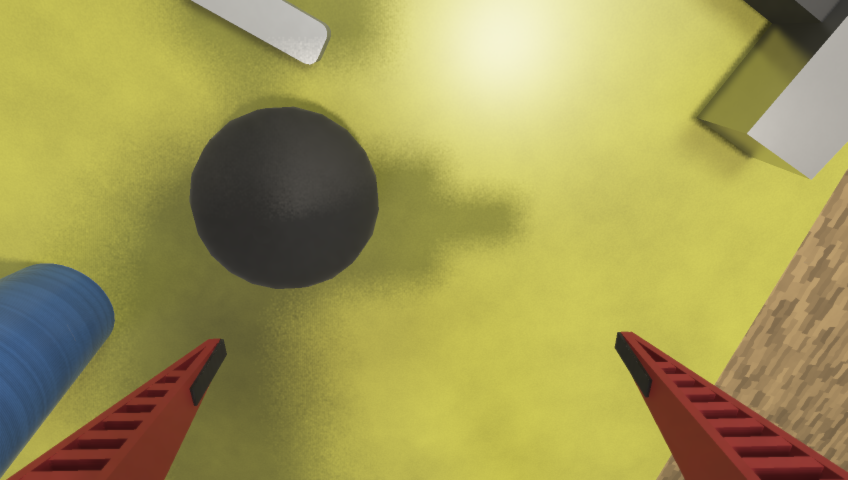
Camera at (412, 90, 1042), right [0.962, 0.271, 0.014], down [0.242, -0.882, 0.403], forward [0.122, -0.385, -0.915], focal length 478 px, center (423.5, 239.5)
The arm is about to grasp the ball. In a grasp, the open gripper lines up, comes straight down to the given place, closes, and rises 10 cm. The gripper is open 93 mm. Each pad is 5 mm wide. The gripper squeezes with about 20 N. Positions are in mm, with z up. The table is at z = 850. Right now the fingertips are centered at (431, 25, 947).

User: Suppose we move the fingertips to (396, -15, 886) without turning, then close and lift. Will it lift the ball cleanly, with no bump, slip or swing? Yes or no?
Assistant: No

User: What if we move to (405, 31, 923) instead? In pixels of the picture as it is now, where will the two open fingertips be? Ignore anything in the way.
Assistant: (162, 253) and (503, 248)
